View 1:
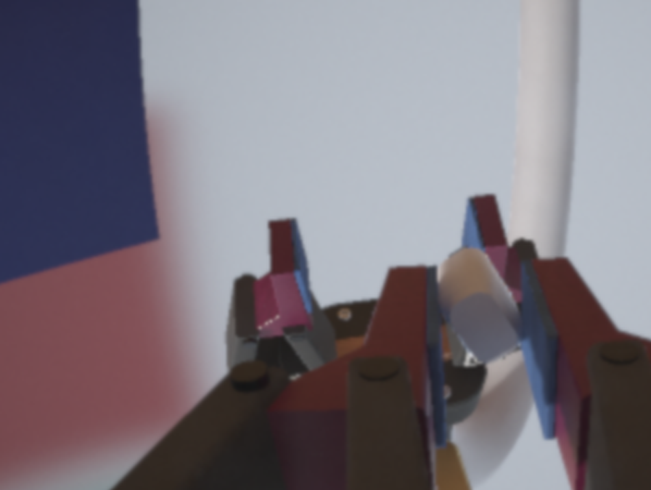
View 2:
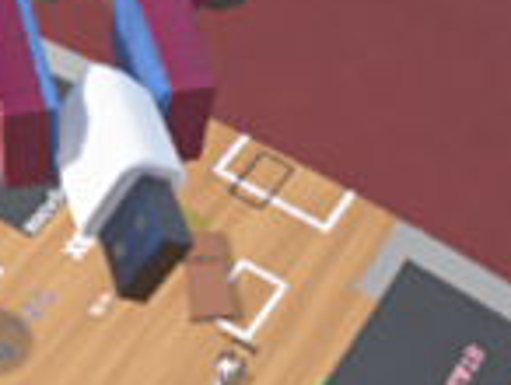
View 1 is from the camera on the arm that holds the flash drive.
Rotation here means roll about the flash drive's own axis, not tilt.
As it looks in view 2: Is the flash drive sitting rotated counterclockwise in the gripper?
No
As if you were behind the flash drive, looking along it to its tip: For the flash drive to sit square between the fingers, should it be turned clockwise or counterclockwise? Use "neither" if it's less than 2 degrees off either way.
Clockwise
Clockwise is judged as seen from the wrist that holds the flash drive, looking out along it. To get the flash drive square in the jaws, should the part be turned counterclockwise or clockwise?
Clockwise
